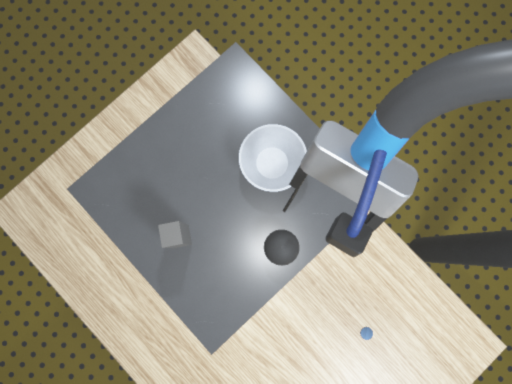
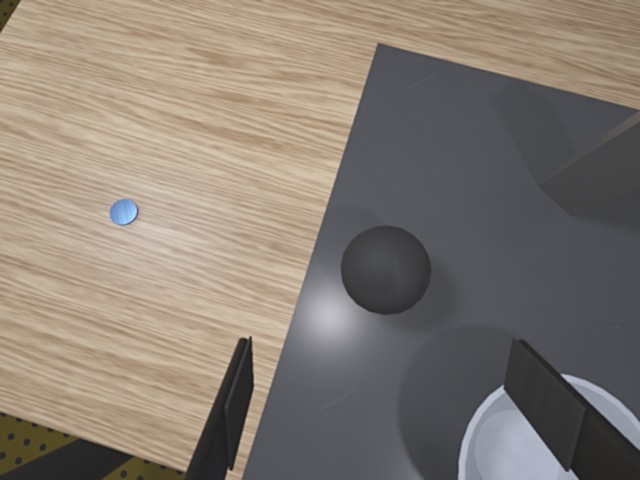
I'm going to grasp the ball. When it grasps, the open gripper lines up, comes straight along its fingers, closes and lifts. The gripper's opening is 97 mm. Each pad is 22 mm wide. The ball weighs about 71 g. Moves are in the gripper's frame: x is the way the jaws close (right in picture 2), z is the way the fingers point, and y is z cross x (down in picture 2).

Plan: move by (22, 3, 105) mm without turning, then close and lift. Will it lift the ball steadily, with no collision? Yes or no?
Yes

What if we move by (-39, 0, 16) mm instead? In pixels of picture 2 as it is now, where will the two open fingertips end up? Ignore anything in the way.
(166, 339) and (395, 340)

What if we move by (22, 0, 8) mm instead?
(312, 350) and (551, 351)

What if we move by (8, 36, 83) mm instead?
(291, 332) and (443, 333)

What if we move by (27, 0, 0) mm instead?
(324, 362) and (577, 364)

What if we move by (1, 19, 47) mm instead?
(272, 337) and (455, 338)

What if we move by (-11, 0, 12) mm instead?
(232, 343) and (466, 345)
